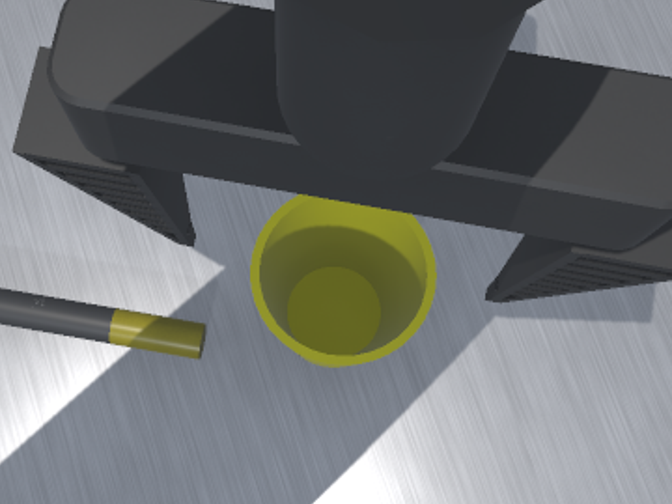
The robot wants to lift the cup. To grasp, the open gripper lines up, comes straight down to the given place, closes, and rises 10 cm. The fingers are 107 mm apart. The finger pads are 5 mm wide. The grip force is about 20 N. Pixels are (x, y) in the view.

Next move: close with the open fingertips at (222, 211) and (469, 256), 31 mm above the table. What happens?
It slips out as the fingers close.
